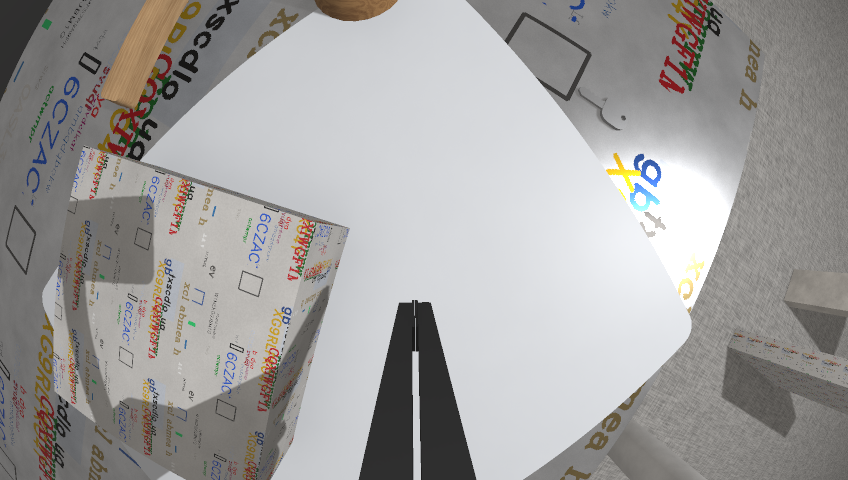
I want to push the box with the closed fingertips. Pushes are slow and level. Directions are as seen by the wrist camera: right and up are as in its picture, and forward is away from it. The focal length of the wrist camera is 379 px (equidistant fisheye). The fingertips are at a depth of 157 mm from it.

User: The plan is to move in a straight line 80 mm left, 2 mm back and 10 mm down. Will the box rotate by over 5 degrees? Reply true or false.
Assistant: false
